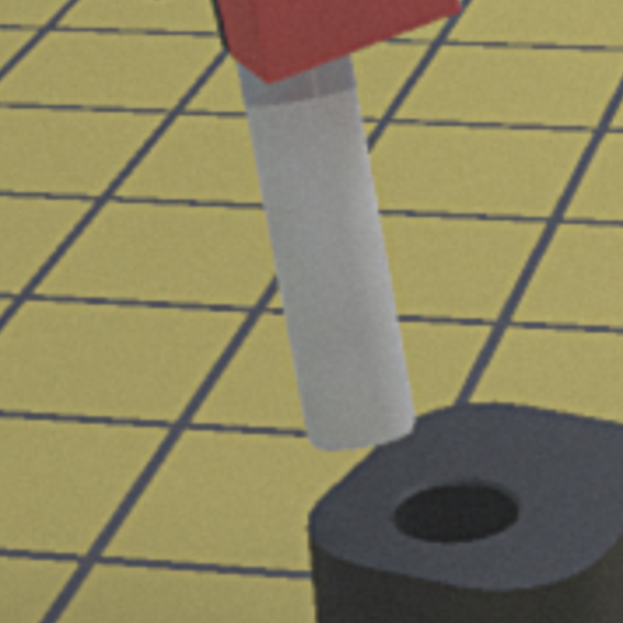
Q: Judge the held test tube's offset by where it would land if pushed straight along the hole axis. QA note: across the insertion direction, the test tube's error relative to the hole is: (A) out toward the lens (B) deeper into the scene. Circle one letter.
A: A

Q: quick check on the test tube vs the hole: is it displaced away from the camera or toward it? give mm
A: toward the camera, 2.4 mm

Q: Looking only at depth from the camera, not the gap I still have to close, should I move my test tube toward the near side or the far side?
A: Toward the far side.

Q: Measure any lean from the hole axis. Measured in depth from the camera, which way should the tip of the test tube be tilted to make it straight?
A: Away from the camera

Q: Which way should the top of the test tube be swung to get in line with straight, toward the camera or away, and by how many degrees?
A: Toward the camera, 16°

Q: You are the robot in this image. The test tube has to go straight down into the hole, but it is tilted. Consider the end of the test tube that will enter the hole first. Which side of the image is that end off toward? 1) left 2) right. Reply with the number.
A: 2

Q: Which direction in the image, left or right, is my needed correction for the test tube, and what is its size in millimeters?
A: Right, 9.4 mm

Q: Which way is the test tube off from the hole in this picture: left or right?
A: left
